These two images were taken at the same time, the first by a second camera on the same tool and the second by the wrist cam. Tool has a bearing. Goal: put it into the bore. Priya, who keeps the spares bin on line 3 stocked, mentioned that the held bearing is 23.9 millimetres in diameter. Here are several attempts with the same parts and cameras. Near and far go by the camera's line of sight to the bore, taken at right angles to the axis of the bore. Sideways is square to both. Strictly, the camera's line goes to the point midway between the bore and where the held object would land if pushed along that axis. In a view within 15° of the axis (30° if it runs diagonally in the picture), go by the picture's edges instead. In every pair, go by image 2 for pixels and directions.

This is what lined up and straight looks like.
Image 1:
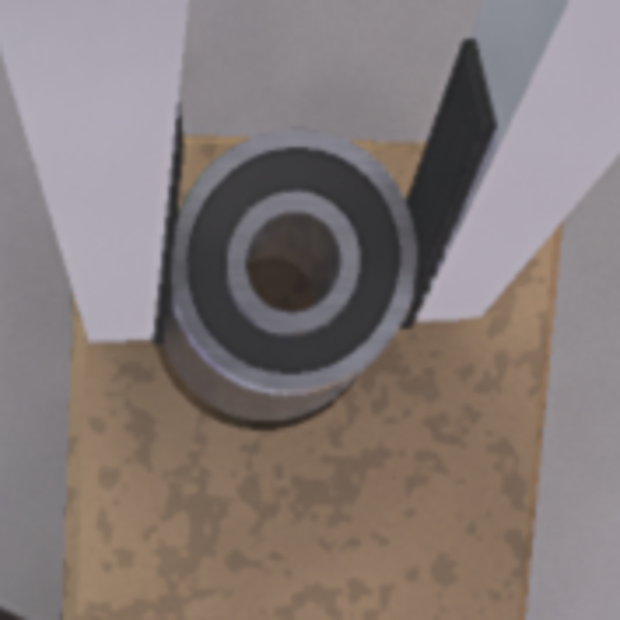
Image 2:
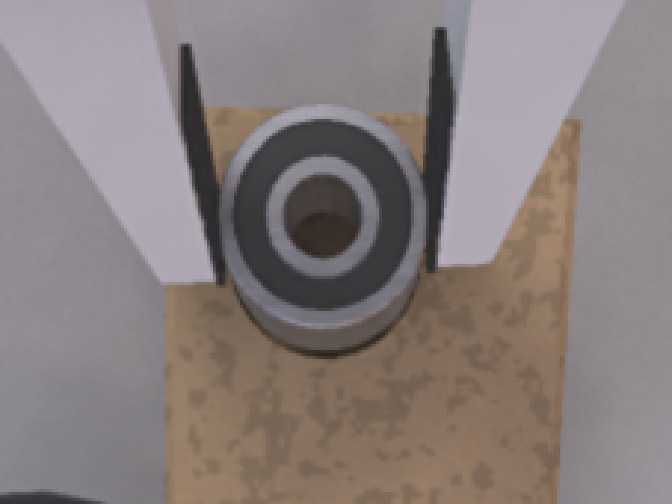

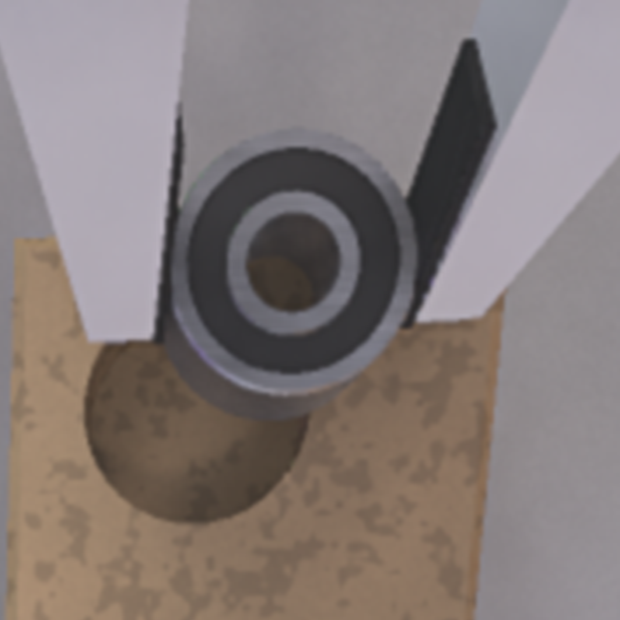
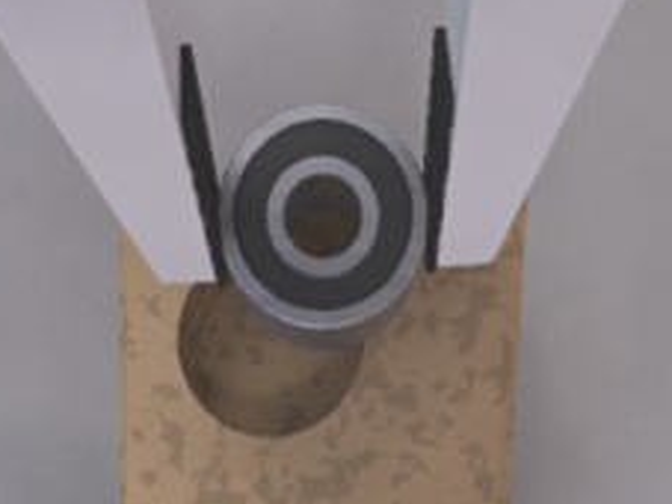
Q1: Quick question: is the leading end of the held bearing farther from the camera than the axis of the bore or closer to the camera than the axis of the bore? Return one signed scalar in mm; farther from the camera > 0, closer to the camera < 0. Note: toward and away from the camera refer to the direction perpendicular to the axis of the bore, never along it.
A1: 5.1
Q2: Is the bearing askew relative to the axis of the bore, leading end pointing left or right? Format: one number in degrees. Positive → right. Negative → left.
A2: -5.6
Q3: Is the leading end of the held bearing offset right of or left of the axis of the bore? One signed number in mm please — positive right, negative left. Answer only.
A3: 11.4
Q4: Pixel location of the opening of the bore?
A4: (269, 339)

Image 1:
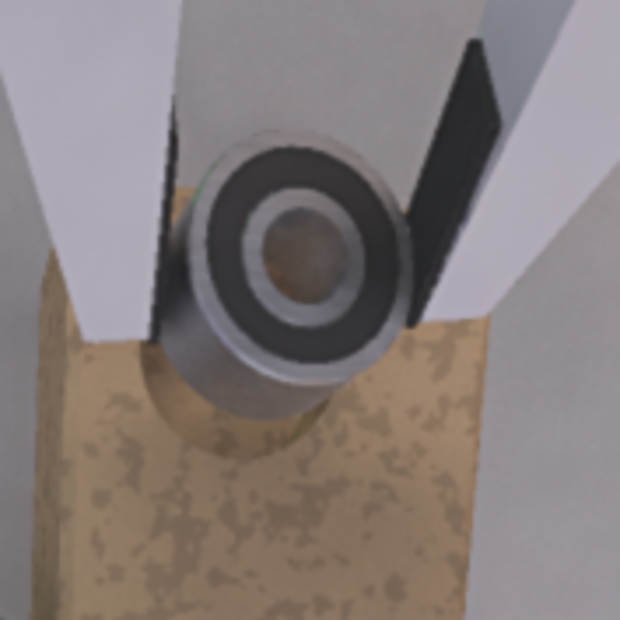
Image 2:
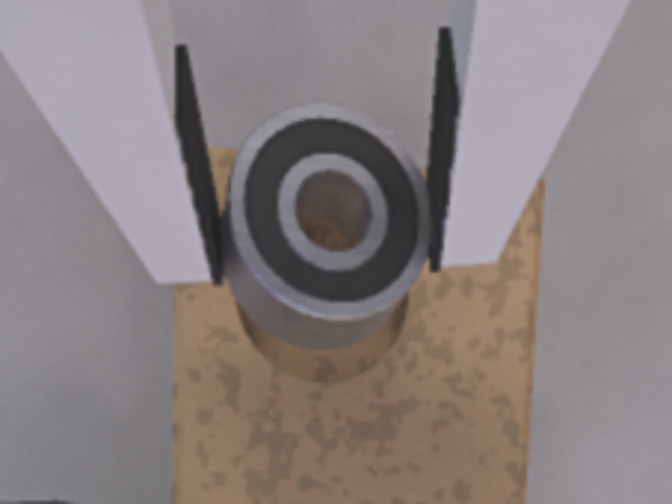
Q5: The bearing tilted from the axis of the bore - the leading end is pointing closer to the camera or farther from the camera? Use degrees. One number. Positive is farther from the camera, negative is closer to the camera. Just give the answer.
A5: -7.2
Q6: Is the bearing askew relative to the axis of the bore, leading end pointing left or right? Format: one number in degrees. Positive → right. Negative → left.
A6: -4.3
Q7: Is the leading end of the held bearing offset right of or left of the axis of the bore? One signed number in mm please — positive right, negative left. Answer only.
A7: -2.4
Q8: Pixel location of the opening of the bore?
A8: (322, 291)

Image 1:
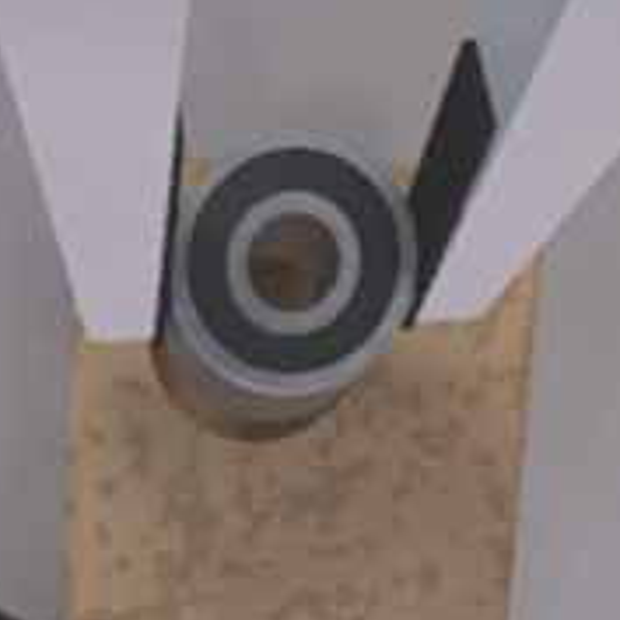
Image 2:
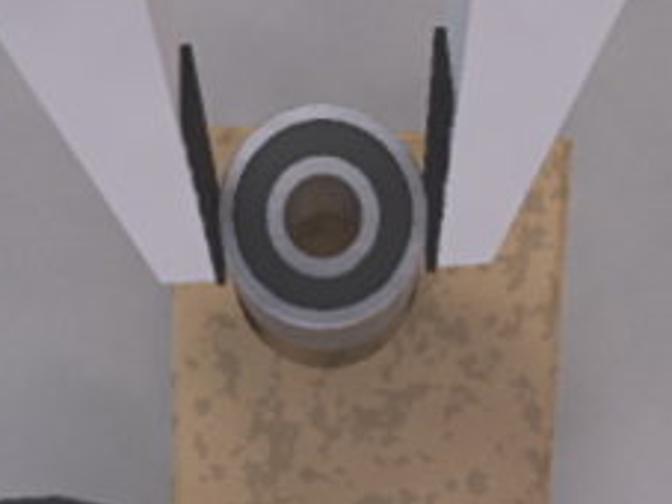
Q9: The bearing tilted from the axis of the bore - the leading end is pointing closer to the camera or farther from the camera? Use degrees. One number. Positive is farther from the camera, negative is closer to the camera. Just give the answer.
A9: -0.5
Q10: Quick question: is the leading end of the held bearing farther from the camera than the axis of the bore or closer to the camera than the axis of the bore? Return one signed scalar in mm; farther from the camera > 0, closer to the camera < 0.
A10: 0.3
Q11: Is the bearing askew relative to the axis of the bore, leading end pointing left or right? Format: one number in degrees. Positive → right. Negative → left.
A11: 0.0
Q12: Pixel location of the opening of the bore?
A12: (325, 271)

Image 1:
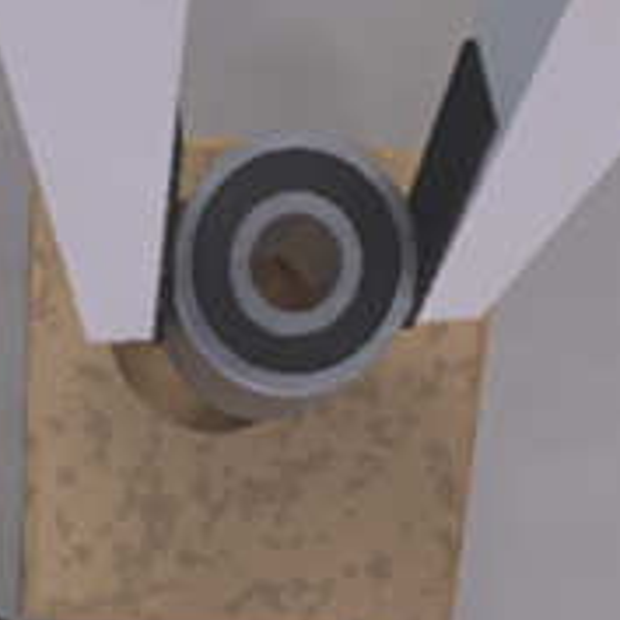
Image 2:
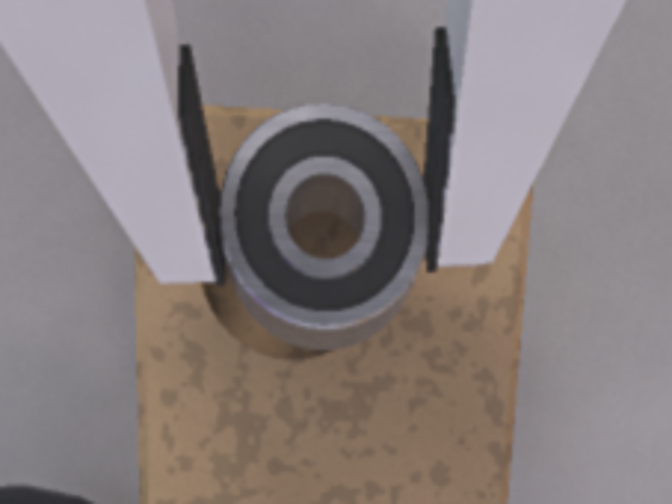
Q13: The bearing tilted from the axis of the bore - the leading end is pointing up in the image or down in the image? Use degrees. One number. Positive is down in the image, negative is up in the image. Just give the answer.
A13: 5.4
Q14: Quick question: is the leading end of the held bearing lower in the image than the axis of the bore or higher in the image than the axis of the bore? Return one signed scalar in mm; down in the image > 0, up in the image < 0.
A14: 0.3
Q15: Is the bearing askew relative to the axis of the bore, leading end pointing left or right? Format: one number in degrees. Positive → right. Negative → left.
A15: 0.2
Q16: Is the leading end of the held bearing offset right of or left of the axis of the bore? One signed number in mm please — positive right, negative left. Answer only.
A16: 3.9
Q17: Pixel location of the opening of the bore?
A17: (291, 261)

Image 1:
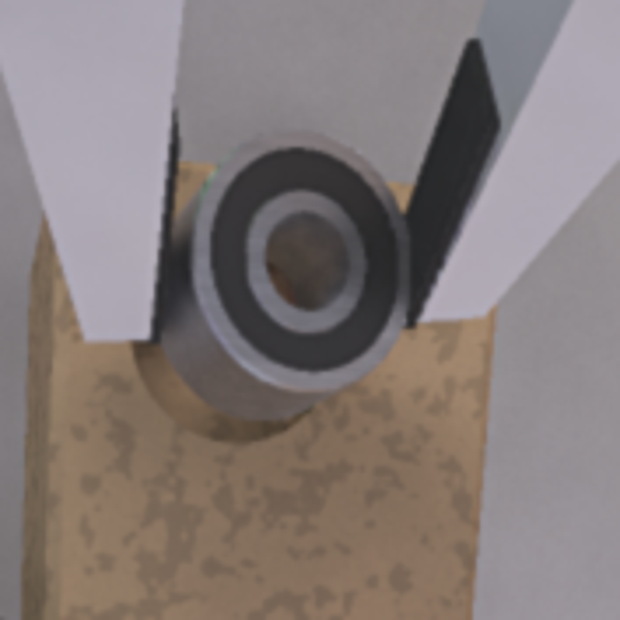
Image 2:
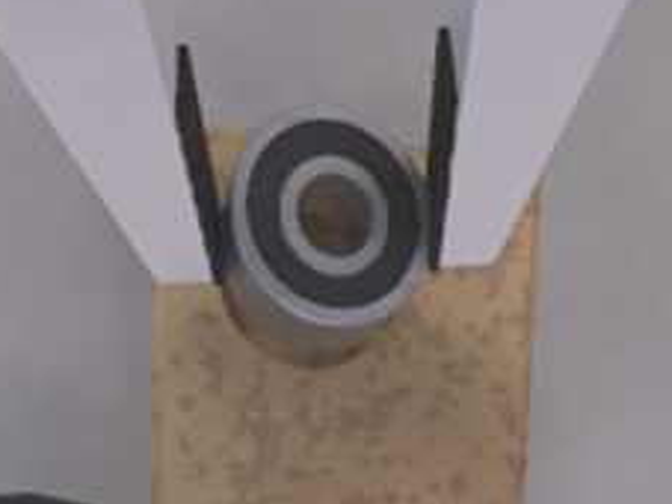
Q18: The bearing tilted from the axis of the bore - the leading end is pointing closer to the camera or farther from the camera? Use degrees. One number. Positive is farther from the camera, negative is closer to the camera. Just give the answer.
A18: -3.2
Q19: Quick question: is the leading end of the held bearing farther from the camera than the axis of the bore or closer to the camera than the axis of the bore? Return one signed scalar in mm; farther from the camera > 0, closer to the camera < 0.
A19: -0.1
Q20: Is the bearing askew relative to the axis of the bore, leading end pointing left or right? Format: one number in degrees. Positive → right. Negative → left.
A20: -8.3
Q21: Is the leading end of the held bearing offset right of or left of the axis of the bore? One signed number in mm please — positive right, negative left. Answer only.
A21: -0.3
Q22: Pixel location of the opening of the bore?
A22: (310, 274)
